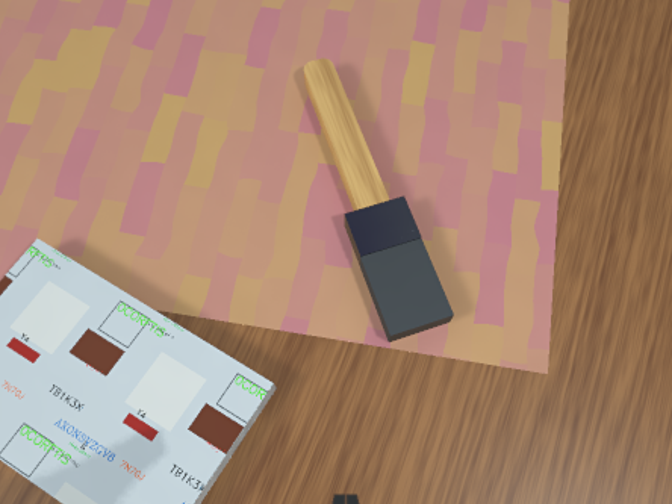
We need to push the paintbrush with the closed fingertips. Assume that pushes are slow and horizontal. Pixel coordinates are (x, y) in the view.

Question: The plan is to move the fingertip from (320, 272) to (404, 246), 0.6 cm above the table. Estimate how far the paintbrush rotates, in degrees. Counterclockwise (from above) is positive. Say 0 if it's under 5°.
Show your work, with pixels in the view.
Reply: In the view, it goes mostly right.
The center of mass is at (371, 205).
The push's line passes below the center of mass.
Pushing right, below the center of mass, turns it counterclockwise.
Answer: 17
